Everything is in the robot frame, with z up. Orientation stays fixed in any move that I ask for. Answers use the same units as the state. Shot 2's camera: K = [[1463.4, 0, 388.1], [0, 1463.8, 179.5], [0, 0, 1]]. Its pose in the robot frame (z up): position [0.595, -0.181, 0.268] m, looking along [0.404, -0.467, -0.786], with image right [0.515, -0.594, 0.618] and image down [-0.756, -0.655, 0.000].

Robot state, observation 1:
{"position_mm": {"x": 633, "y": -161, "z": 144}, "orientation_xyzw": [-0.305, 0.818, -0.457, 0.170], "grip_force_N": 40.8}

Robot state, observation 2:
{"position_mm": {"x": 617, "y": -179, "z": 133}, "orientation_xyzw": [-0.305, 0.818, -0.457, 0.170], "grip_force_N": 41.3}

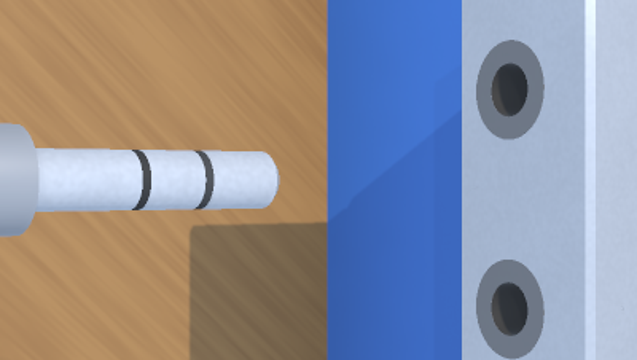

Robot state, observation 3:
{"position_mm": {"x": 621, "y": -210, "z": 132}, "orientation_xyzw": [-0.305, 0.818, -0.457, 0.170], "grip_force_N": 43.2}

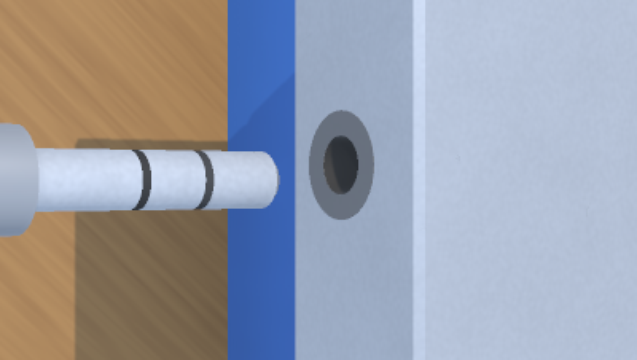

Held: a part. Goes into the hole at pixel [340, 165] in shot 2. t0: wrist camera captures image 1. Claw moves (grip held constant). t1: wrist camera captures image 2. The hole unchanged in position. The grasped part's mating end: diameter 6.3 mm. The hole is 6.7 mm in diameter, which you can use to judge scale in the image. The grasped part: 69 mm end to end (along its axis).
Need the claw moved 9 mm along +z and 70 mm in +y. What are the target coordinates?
{"x": 621, "y": -140, "z": 141}

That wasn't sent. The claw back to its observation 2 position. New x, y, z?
{"x": 617, "y": -179, "z": 133}

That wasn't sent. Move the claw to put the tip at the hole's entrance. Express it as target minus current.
{"x": 7, "y": -5, "z": 3}
